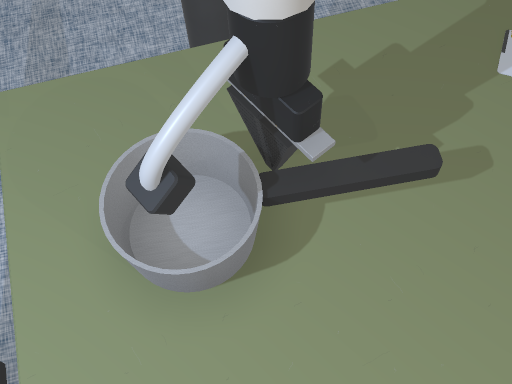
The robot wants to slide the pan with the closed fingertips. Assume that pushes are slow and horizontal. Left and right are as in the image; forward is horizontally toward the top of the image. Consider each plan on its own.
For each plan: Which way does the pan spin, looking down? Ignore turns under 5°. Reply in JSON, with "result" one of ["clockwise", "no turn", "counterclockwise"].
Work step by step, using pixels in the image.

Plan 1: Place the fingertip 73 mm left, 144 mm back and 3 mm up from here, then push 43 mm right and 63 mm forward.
Center of mass: (200, 215)
Path: (174, 337) to (235, 255)
Looking along the push, its line passes 39 mm right of the center of mass.
Pushing on the right turns it counterclockwise.
Answer: {"result": "counterclockwise"}

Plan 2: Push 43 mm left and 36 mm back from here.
Center of mass: (200, 215)
Path: (273, 165) to (221, 204)
Looking along the push, its line passes 1 mm right of the center of mass.
That leaves almost no lever to turn it.
Answer: {"result": "no turn"}

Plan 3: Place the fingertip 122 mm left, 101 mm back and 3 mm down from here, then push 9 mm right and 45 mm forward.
Center of mass: (200, 215)
Path: (115, 283) to (133, 229)
Looking along the push, its line passes 53 mm left of the center of mass.
Pushing on the left turns it clockwise.
Answer: {"result": "clockwise"}
